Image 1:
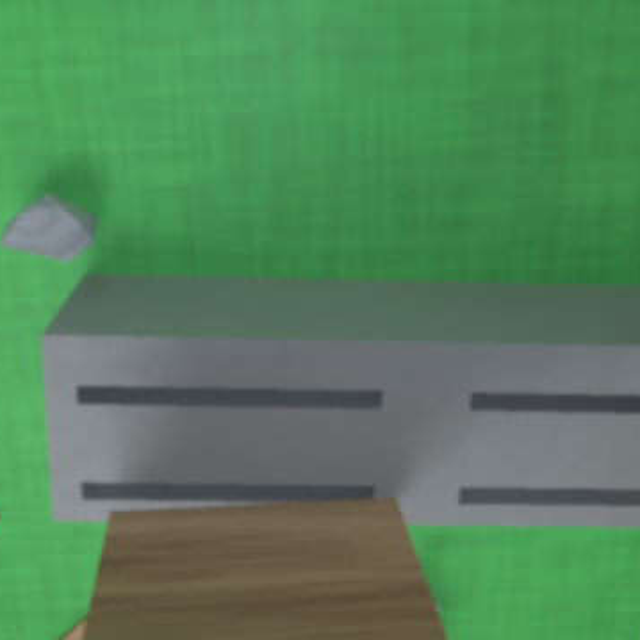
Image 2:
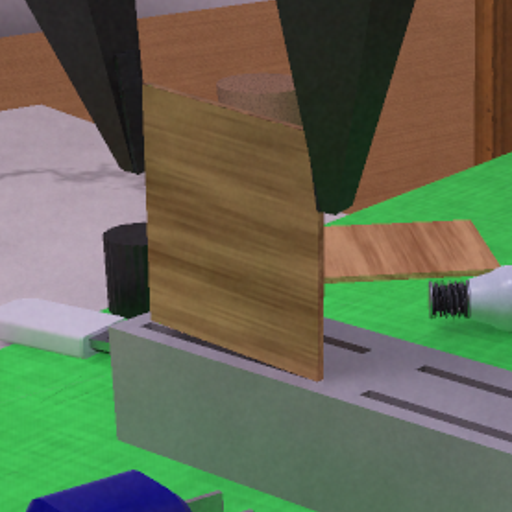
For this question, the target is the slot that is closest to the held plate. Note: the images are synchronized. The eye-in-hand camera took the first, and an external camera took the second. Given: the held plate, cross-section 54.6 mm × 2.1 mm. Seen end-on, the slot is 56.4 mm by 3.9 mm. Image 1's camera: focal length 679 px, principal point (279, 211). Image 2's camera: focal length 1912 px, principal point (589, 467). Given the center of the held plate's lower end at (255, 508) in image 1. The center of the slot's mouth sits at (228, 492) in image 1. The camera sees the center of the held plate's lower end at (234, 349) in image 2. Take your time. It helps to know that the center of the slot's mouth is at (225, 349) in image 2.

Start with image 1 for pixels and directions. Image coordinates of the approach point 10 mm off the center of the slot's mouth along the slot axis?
(226, 529)

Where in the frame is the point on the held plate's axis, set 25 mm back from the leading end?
(263, 619)

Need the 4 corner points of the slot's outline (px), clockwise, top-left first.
(81, 482), (374, 486), (373, 503), (82, 499)

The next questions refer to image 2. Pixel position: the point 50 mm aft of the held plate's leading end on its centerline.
(231, 152)

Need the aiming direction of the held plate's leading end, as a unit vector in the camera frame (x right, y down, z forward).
[-0.07, 0.89, 0.45]

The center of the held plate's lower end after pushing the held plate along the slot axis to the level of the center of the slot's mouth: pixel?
(235, 356)

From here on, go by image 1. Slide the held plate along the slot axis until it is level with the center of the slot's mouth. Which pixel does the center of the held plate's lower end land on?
(255, 502)

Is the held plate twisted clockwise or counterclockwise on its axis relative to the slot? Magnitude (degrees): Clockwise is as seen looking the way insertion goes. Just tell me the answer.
counterclockwise, 1°

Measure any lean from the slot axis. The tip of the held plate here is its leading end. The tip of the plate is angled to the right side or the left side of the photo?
It is angled to the left side.

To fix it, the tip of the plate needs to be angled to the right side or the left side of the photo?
It needs to be angled to the right side.

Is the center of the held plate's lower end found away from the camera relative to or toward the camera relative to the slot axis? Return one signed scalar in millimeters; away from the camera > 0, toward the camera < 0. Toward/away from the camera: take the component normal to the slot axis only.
2.0

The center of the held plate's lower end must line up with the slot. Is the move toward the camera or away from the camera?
toward
